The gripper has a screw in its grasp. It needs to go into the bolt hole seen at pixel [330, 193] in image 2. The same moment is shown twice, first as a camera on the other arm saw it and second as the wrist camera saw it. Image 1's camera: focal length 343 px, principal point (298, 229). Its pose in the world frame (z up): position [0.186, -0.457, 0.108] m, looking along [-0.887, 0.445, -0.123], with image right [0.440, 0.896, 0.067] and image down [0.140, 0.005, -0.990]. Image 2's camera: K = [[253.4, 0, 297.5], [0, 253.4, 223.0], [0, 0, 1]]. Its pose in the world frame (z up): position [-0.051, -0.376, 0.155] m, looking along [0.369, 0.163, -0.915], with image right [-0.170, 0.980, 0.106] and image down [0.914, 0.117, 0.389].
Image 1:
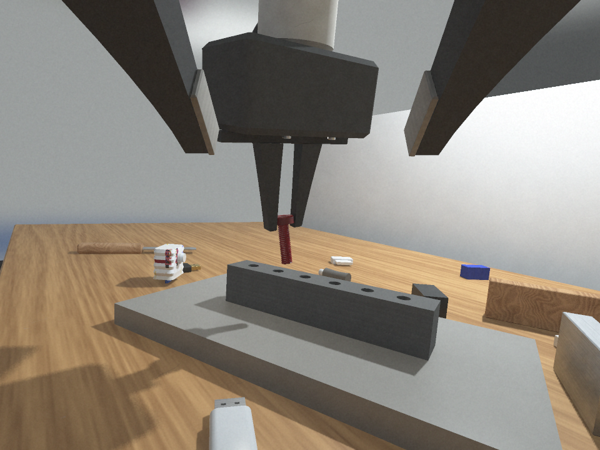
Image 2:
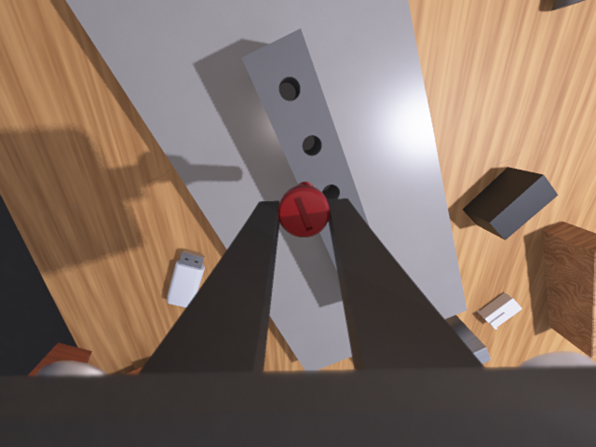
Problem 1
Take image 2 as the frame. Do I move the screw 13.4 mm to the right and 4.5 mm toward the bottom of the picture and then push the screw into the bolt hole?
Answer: Not yet. Swing the screw's rear end 8° to the right and 4° toward the bottom of the picture, pivoting on its leading end. Then make that move, and push it straight in.
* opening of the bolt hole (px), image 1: (305, 276)
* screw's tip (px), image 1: (286, 262)
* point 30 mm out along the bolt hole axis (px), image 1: (308, 235)
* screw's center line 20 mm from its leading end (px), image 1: (284, 234)
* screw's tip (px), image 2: (305, 190)
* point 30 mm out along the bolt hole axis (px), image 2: (350, 217)
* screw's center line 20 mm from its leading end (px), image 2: (304, 203)
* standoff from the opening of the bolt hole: 10.2 mm
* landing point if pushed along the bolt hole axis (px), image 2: (302, 184)
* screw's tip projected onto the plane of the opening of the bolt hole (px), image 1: (286, 277)
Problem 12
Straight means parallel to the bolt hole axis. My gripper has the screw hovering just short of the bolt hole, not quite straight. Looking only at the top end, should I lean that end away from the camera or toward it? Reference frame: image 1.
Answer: Away from the camera.
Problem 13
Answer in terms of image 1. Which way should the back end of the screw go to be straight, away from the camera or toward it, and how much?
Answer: Away from the camera, 2 degrees.
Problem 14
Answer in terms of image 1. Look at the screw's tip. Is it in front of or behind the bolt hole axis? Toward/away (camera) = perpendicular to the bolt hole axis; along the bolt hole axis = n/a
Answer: in front
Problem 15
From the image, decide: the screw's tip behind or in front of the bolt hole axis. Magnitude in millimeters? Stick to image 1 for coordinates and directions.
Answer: 4.3 mm in front
